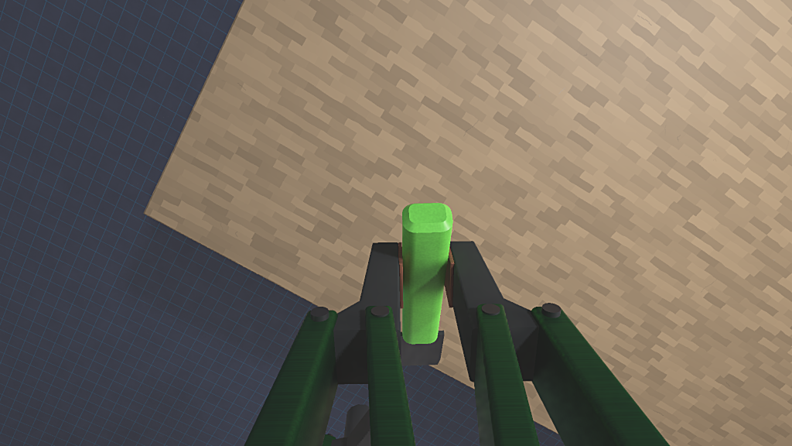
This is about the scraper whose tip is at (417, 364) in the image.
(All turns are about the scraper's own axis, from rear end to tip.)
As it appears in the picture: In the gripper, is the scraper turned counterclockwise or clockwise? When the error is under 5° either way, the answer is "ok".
ok
